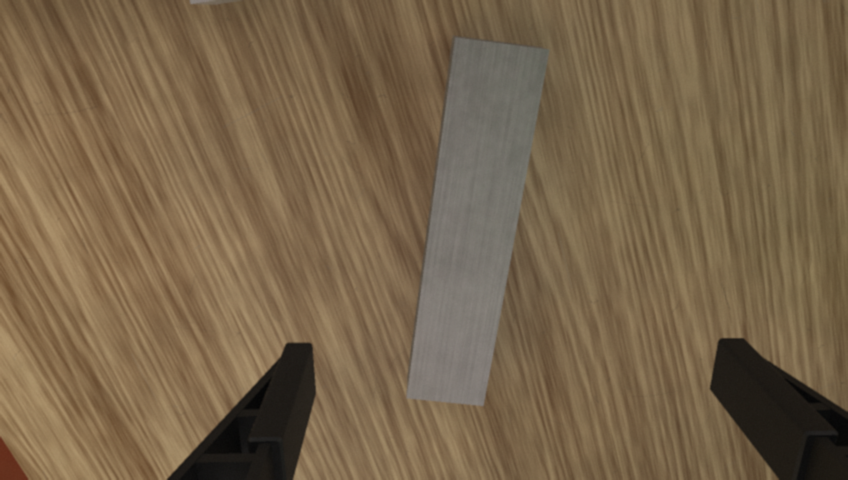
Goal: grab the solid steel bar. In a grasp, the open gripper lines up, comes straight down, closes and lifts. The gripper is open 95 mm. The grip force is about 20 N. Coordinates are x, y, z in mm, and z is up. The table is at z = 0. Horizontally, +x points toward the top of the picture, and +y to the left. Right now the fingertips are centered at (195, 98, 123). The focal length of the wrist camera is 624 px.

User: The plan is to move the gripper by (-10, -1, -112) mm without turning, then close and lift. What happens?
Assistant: It's held firmly, and lifts cleanly.

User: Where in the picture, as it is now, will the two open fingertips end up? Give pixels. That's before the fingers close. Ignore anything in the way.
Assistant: (361, 243) and (591, 241)
